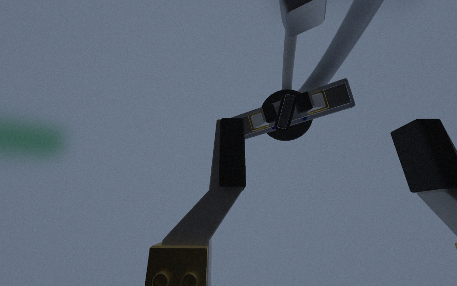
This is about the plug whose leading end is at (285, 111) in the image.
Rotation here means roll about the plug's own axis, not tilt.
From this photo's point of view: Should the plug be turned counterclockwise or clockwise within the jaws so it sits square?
counterclockwise
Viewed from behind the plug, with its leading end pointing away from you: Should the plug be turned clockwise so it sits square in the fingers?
yes
